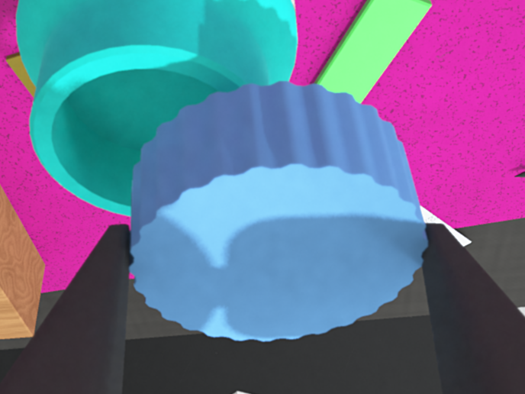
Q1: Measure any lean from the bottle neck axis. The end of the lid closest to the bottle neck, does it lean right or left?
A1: It leans left.
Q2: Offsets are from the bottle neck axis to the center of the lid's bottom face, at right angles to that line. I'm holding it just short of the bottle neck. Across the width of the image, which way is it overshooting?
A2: To the right.
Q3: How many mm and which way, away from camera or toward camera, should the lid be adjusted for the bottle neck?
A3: 2.1 mm toward the camera.
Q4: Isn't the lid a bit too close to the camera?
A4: No
